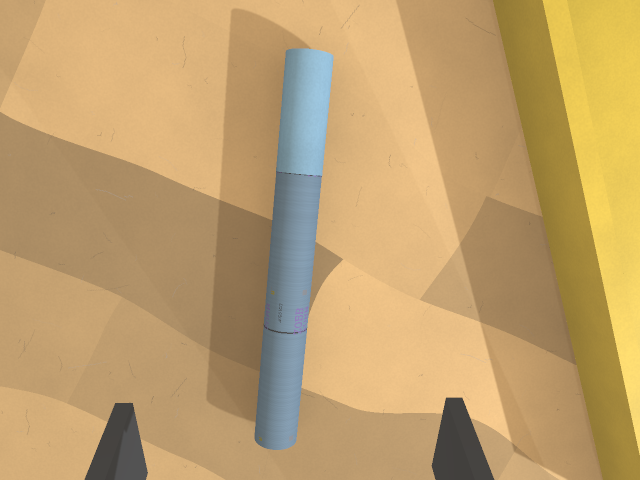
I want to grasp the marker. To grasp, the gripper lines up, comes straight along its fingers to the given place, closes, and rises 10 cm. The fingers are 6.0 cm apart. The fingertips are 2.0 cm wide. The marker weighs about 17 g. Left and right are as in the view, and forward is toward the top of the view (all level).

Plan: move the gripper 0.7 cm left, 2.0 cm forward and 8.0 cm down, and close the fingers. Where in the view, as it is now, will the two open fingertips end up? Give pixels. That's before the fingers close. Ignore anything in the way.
(187, 259) and (357, 258)

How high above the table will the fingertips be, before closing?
1.0 cm

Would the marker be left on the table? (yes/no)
no

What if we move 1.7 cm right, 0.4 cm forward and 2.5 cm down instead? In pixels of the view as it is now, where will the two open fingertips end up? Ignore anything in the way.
(240, 366) and (475, 363)

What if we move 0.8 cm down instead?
(153, 415) and (426, 410)
